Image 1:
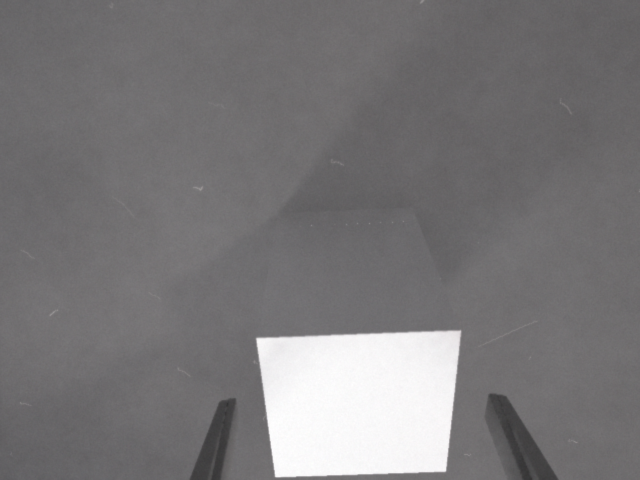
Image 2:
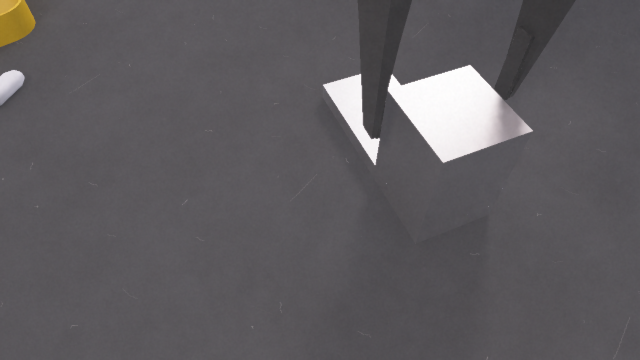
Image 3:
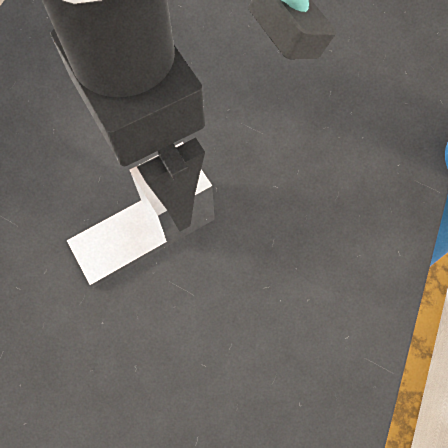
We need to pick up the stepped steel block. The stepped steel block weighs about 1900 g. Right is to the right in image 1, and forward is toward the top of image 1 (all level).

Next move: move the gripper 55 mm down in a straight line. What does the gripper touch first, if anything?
Nothing
